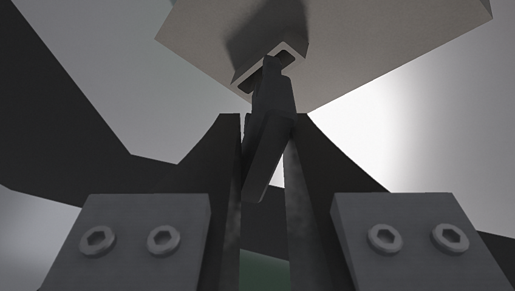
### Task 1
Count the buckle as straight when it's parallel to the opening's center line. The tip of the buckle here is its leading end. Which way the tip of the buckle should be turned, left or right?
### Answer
It should be turned to the right.
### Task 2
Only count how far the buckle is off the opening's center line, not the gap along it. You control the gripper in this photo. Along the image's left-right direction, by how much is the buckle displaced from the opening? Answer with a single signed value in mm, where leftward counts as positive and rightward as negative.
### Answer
-0.9 mm
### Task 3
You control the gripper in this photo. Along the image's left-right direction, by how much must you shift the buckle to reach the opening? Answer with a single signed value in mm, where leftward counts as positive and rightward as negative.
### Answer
+0.9 mm
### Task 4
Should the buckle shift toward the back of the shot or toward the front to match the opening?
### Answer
Toward the back
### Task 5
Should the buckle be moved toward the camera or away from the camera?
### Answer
away from the camera
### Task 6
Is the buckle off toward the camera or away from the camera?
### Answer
toward the camera
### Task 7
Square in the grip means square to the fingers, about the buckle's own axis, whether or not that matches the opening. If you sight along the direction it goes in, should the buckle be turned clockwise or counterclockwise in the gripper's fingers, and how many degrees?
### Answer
Counterclockwise, 16 degrees
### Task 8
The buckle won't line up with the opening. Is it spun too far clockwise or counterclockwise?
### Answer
It's spun 23° too far counterclockwise.
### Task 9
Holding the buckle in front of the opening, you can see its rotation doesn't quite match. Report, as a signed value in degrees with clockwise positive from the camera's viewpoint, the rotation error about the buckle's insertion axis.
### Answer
-23 degrees
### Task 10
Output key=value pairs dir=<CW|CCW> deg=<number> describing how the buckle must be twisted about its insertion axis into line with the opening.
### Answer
dir=CW deg=23
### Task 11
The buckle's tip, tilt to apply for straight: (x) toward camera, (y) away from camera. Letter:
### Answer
x
